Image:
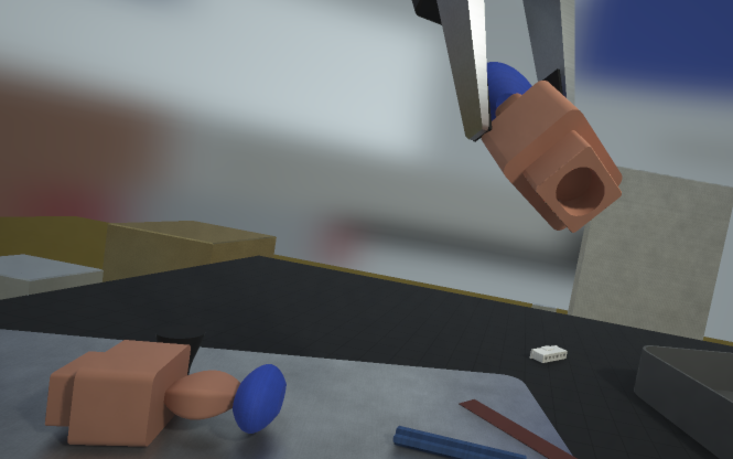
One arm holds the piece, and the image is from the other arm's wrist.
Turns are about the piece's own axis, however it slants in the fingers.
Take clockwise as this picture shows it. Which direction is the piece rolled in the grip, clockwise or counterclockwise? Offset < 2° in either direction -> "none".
Clockwise

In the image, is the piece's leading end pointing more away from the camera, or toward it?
Toward

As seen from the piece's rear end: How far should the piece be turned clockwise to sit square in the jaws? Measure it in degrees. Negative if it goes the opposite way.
29
